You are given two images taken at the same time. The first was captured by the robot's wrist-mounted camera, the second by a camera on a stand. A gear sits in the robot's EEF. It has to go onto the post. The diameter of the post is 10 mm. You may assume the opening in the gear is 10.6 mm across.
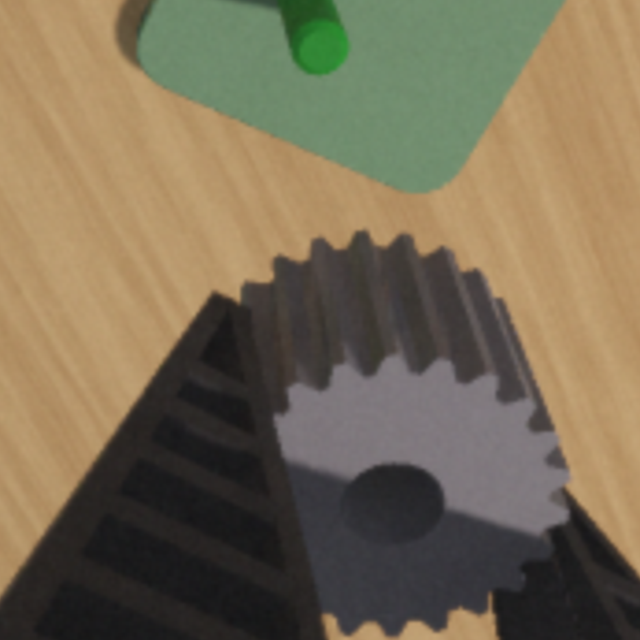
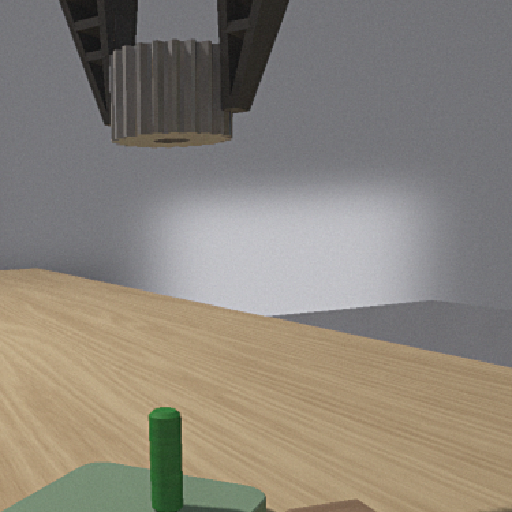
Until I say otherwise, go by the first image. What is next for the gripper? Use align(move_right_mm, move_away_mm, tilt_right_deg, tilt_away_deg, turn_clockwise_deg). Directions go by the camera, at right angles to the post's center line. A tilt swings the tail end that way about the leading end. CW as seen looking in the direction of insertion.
align(6.2, -6.2, 1, -1, 0)

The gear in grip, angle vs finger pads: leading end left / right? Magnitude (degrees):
0°
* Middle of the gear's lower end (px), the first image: (363, 363)
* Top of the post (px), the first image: (320, 51)
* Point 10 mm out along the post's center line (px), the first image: (328, 73)
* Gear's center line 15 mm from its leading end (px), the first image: (380, 447)
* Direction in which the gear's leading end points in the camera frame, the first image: [0.01, -0.40, 0.92]
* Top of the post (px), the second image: (164, 409)
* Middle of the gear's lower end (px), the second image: (171, 140)
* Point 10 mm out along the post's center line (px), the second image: (163, 377)
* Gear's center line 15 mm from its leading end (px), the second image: (171, 87)
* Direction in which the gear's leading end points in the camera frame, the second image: [0.02, 0.99, 0.15]
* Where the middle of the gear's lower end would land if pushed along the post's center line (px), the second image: (178, 403)
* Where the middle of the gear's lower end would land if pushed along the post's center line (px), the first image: (294, 93)

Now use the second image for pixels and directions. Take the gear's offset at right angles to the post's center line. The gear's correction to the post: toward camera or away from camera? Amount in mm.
Toward camera, 7.7 mm.

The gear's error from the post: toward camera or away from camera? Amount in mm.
Away from camera, 7.7 mm.
